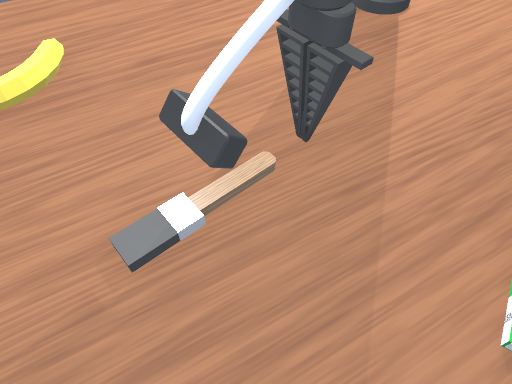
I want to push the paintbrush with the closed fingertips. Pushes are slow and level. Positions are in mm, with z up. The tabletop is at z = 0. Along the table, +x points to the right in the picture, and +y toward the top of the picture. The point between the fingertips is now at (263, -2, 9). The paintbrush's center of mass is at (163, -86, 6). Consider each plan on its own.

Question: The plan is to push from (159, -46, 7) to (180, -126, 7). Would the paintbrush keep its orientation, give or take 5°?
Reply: No

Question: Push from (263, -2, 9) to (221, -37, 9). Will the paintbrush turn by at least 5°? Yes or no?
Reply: No

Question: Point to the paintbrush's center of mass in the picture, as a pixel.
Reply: (194, 207)

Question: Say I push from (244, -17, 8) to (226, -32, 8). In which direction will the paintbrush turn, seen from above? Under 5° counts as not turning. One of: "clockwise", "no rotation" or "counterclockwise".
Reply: no rotation

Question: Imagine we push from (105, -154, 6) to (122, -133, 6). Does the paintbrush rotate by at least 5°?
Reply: No.

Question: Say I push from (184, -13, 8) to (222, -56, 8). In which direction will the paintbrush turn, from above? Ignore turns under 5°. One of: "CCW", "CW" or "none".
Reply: CW

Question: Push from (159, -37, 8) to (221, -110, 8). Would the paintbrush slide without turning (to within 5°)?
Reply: No

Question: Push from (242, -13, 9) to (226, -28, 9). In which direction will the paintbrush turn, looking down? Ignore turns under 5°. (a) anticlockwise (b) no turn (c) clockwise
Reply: b
